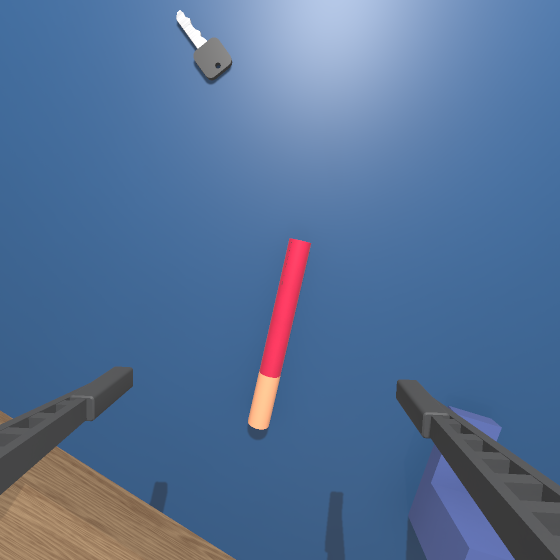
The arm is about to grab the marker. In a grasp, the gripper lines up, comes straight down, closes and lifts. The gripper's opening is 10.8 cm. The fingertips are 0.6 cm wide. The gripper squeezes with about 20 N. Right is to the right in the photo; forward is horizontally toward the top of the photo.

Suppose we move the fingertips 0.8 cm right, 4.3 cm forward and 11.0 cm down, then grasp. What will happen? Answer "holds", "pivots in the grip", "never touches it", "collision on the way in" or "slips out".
holds

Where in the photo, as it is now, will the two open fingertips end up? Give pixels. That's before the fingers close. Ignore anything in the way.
[212, 262] and [361, 267]

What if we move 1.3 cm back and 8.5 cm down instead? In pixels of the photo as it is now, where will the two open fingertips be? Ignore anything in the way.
[193, 348] and [356, 355]

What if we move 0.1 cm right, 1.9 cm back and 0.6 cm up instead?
[130, 428] and [401, 442]
